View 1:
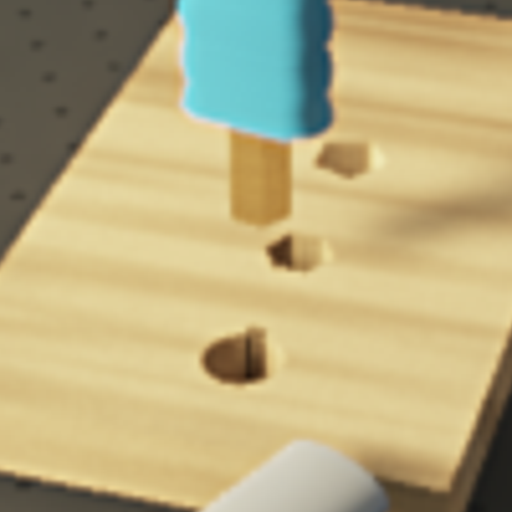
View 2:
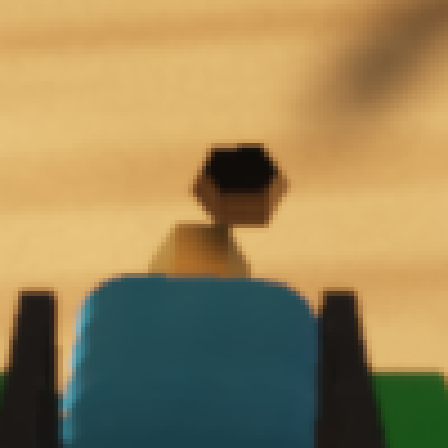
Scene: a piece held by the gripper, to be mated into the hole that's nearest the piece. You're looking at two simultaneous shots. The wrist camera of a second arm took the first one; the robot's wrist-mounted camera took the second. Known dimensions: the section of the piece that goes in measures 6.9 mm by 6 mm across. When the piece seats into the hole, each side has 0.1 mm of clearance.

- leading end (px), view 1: [260, 208]
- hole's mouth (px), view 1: [298, 252]
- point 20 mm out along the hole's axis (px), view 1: [293, 82]
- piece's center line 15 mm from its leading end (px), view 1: [258, 80]
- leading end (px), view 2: [200, 262]
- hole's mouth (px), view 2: [239, 187]
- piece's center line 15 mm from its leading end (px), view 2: [197, 355]
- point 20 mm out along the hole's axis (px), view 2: [235, 296]
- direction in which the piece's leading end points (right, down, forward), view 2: [-0.02, -0.49, 0.87]
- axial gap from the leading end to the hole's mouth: 6.7 mm
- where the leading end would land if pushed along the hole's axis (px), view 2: [203, 227]
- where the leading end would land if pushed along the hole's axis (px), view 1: [262, 264]
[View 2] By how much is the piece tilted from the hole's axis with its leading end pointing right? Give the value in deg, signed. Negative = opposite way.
-1
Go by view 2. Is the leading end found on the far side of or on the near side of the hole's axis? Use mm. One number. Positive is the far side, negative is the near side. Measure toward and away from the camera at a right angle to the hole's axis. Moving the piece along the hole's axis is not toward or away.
+3.2
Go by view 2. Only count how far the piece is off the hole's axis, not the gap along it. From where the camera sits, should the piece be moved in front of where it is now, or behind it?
in front
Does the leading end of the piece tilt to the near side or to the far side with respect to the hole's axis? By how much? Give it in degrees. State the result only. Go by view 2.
1° to the near side
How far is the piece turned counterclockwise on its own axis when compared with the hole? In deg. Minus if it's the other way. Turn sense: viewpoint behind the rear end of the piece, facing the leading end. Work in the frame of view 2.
-7
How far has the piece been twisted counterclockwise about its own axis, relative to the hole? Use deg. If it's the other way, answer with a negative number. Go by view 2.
-7
